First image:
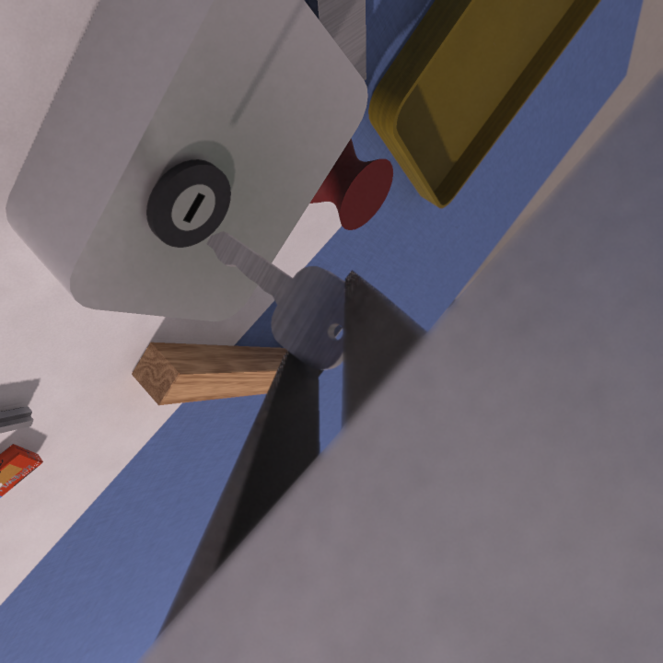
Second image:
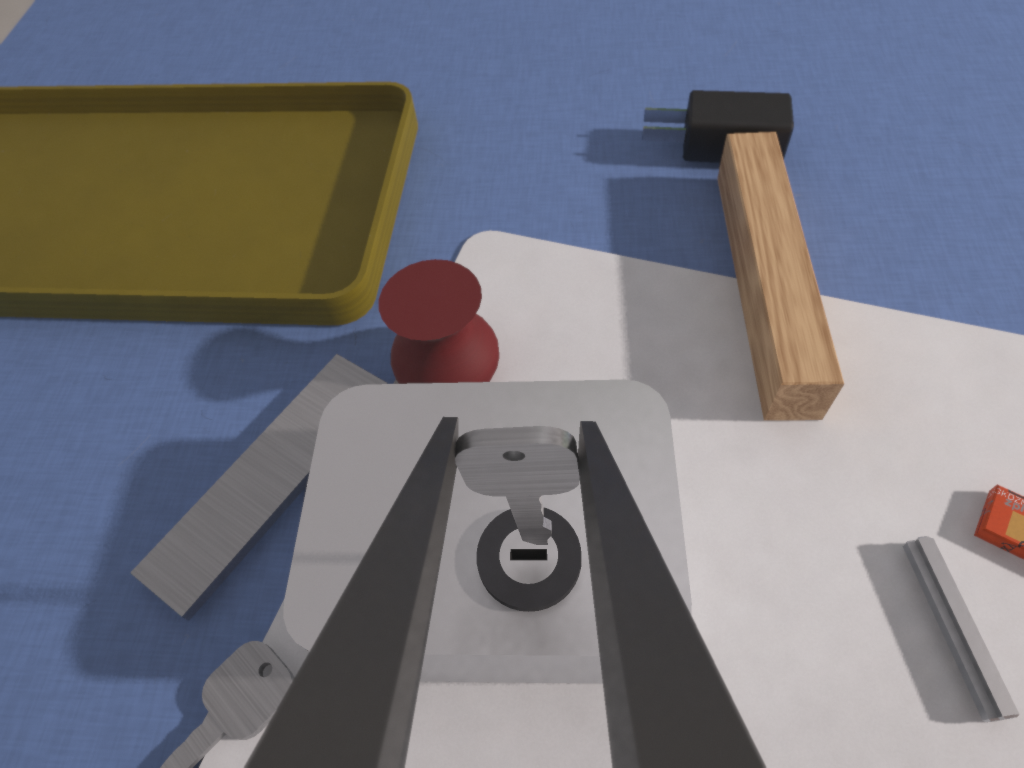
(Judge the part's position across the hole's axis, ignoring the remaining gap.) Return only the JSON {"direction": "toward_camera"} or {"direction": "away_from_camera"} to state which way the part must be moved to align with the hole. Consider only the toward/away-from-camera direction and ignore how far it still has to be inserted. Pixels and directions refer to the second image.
{"direction": "away_from_camera"}

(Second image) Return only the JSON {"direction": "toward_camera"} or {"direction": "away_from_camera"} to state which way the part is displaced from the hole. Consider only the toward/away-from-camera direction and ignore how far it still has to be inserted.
{"direction": "toward_camera"}

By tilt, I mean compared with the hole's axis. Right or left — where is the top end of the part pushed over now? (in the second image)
It is pushed over to the left.

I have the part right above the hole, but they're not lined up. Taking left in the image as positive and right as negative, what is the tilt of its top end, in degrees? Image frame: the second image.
4°

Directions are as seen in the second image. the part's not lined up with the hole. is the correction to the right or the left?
to the left

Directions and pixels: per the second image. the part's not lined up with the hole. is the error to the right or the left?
to the right

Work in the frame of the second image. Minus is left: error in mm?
4 mm
